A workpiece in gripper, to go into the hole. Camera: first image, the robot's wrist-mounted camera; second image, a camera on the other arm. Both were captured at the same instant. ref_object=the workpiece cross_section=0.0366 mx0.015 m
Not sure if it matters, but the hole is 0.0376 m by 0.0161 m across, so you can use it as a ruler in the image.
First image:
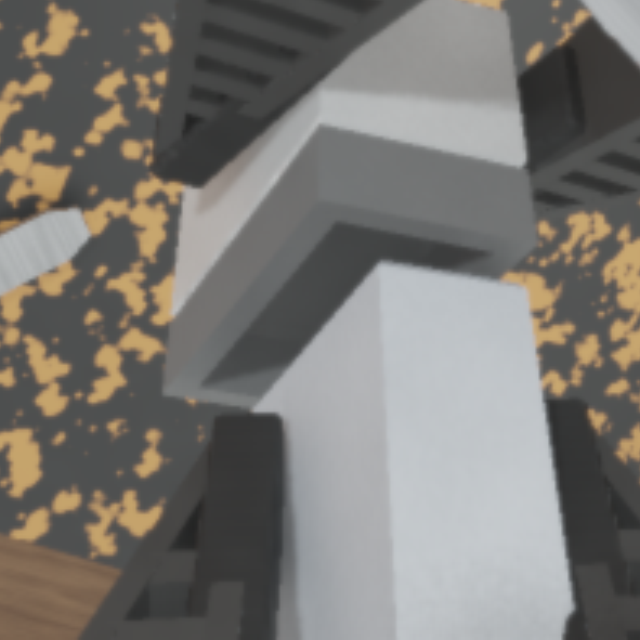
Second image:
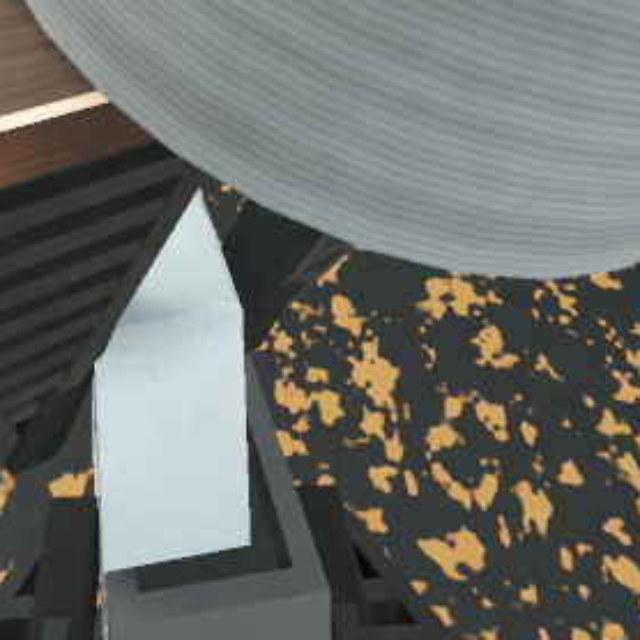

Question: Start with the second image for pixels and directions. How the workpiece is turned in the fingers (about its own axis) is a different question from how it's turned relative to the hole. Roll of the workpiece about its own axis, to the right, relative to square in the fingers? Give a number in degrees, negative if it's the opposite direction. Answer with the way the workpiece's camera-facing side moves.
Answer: -25
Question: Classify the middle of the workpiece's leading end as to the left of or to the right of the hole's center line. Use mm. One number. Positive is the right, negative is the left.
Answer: -4
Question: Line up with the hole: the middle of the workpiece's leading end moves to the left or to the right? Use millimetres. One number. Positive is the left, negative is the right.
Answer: -4
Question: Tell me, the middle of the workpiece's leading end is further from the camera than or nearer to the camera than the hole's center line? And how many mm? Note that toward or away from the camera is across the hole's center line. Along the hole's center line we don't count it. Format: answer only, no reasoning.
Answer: 0 mm
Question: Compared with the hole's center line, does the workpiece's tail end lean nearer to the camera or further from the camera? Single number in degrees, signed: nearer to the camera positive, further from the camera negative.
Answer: 1
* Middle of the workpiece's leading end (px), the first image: [372, 354]
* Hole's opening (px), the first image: [337, 324]
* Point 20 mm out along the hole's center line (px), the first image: [337, 596]
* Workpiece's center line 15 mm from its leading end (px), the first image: [381, 555]
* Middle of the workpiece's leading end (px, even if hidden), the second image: [155, 423]
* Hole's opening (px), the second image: [187, 435]
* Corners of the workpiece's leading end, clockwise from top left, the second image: [92, 334], [187, 320], [243, 546], [110, 570]
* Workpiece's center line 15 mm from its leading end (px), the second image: [151, 306]
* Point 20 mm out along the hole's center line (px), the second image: [184, 277]
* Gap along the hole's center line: 2 mm
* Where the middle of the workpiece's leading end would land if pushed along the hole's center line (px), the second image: [156, 439]
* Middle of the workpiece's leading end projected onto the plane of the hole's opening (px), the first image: [372, 331]
